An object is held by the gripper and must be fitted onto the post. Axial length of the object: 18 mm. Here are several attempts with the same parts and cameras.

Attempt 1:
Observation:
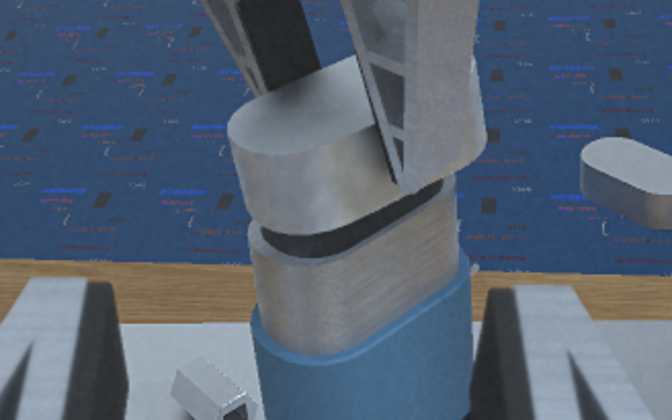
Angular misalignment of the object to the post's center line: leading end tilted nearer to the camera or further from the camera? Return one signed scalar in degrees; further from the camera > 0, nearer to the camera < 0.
-3

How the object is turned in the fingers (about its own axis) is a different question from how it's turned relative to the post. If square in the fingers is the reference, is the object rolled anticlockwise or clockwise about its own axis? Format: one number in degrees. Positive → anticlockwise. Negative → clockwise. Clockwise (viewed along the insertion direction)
-10

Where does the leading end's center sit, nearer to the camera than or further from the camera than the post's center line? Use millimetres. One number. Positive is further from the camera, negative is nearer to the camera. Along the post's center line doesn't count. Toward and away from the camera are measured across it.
-2.8

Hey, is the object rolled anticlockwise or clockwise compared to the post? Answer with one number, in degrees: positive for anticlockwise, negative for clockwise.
-10
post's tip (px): (353, 202)
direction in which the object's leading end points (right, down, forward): [0.21, 0.87, 0.45]
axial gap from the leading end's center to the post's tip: 9.7 mm

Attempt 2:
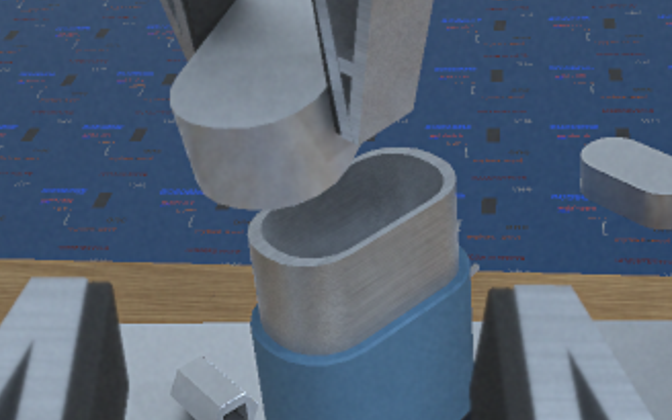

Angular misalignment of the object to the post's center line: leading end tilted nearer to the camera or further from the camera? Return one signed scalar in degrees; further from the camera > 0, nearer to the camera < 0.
6

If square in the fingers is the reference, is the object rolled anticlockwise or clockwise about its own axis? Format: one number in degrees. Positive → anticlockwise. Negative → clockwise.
26

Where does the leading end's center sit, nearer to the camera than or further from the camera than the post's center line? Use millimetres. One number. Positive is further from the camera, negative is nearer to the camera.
-14.8

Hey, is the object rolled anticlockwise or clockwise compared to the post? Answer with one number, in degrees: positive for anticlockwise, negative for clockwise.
26
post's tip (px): (353, 202)
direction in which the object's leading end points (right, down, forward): [0.22, 0.79, 0.57]
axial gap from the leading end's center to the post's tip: 30.6 mm

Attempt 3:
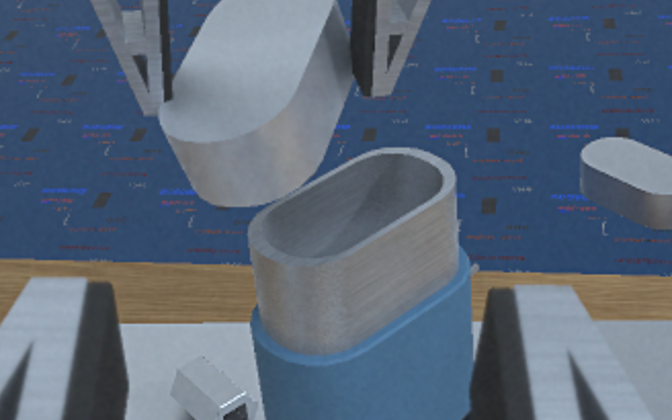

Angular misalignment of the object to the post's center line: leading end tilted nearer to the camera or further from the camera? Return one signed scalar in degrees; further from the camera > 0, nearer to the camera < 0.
9

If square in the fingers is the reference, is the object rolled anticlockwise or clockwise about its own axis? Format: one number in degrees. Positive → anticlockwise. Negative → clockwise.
-28

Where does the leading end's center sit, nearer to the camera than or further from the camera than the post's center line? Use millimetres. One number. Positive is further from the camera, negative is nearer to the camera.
9.6

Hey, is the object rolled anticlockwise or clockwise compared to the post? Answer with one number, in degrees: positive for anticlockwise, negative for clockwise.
30
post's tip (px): (353, 202)
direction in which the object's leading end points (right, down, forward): [0.32, 0.73, 0.60]
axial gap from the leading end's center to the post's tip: 17.6 mm

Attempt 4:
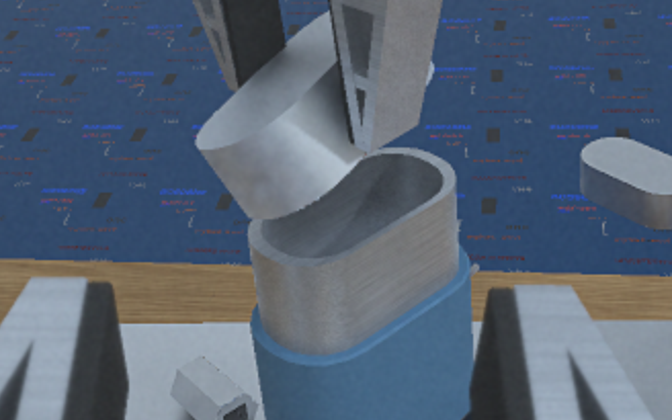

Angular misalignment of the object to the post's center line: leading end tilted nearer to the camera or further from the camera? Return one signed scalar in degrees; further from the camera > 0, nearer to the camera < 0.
-8

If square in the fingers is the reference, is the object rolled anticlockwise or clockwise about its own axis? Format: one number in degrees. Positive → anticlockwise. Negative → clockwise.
10

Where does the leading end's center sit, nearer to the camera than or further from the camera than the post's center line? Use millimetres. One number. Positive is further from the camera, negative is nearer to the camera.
2.6

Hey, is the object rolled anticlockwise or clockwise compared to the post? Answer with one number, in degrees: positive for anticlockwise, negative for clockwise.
8
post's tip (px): (353, 202)
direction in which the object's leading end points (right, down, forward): [0.54, 0.78, 0.31]
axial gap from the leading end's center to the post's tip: 15.1 mm

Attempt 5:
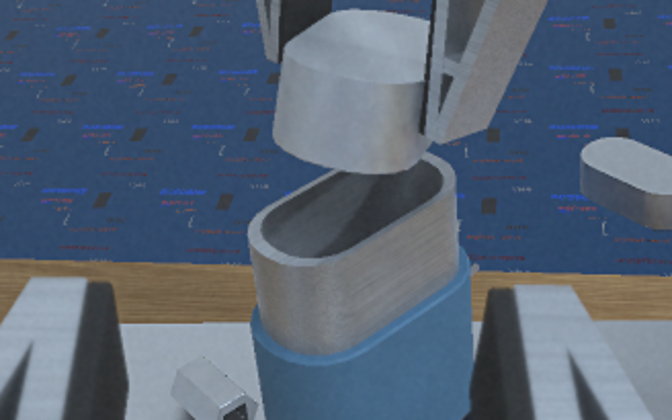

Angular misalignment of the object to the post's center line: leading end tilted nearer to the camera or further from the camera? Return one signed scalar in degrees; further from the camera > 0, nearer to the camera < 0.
-10

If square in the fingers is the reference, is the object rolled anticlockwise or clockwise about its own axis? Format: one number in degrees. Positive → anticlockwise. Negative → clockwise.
31

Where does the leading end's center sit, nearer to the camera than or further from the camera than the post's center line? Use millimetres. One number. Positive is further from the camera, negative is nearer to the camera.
3.0

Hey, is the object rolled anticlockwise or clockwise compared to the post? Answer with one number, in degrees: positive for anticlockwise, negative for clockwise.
31
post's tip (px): (353, 202)
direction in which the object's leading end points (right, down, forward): [-0.13, 0.93, 0.35]
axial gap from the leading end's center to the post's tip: 16.9 mm

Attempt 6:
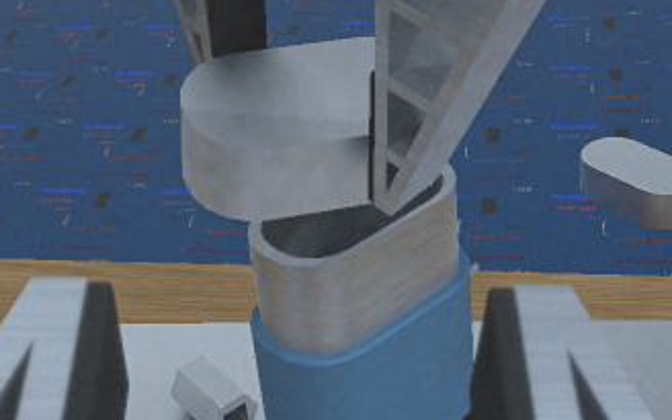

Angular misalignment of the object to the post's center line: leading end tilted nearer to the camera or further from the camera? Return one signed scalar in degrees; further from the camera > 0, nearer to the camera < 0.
10

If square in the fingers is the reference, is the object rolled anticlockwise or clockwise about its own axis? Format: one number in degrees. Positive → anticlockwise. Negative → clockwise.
-29

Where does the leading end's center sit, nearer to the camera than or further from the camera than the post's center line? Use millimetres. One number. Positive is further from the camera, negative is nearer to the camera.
-6.8

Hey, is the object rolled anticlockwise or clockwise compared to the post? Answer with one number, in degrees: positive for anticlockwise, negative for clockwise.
-25
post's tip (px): (353, 202)
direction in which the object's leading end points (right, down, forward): [-0.04, 0.77, 0.64]
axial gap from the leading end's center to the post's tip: 15.9 mm
